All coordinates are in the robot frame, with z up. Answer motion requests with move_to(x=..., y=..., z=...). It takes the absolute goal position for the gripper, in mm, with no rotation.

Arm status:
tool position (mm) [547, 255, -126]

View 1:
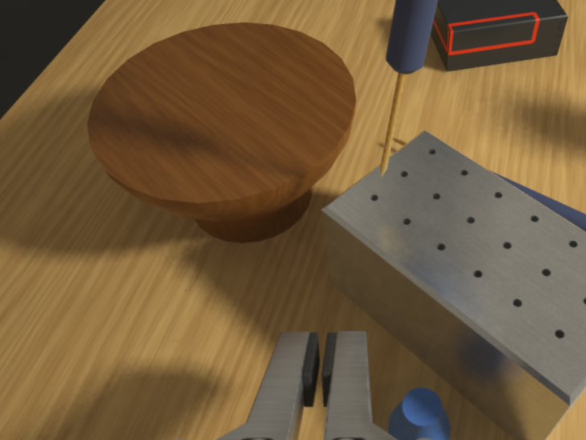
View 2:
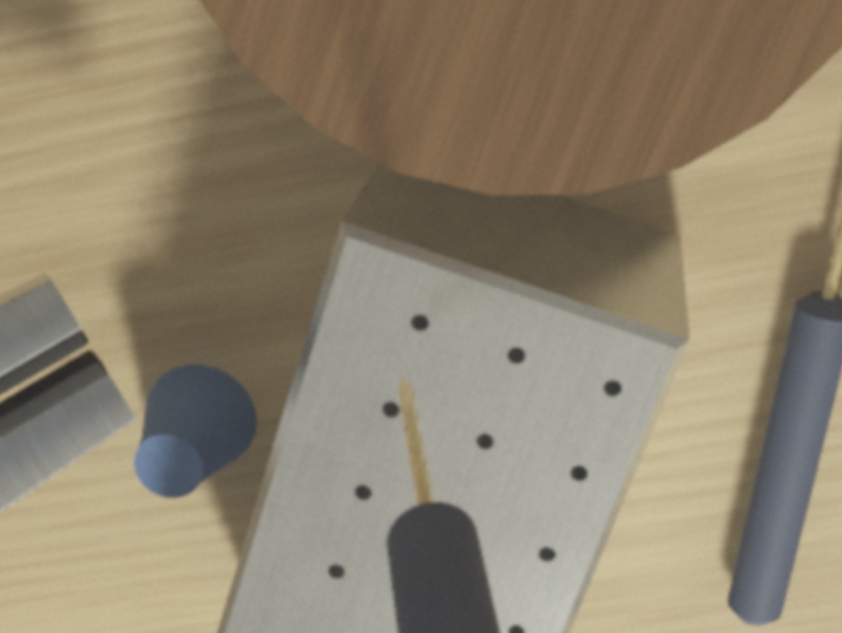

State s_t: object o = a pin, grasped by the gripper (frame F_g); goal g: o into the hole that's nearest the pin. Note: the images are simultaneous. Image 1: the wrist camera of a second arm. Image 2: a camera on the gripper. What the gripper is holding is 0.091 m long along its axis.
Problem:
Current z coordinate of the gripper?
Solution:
-126
